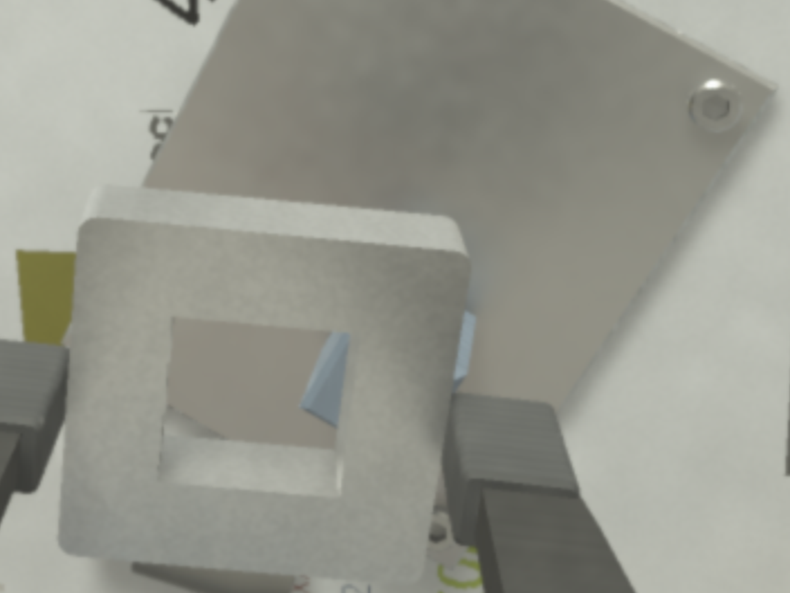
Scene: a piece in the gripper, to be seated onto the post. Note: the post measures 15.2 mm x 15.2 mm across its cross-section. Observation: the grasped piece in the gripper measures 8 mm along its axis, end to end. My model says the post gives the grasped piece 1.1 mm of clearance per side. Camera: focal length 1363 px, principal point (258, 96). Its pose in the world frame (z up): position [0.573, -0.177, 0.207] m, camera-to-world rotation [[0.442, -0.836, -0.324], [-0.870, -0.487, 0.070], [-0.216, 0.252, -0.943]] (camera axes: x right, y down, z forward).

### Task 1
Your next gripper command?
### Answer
Tilt the piece's tail end 12 degrees to the left, pivoting on its leading end. Twist it 21 degrees clockwise, as seen from its tail end. Shift the piece 13 mm to the right and 14 mm away from the viewer. Then guide it straight on.
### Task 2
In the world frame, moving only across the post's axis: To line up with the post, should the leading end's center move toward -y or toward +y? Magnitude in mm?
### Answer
-y, 15 mm
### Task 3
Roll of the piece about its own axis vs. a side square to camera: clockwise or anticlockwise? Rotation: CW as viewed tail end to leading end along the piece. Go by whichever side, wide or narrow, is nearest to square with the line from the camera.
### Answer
clockwise
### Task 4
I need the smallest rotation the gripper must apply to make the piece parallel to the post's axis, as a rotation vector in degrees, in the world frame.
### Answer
[-12, -3, 0]
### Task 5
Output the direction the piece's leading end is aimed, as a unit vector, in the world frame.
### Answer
[-0.06, 0.21, -0.98]
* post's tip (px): (380, 394)
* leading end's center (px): (257, 365)
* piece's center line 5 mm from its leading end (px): (257, 391)
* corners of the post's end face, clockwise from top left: (358, 325), (454, 380), (402, 462), (308, 408)
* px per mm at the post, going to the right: 8.4
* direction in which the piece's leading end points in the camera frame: [0.00, -0.30, 0.95]
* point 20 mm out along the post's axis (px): (355, 480)
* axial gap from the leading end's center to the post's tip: 30 mm
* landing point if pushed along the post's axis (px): (311, 256)
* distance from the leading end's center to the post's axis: 19 mm
